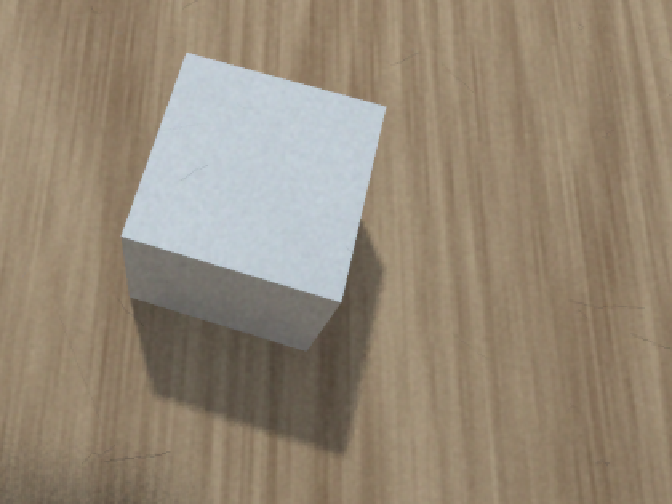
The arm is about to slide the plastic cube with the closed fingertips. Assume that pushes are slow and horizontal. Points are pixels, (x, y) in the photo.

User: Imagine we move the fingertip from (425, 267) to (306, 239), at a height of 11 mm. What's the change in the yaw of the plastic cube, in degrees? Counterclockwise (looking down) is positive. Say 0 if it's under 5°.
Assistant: 0
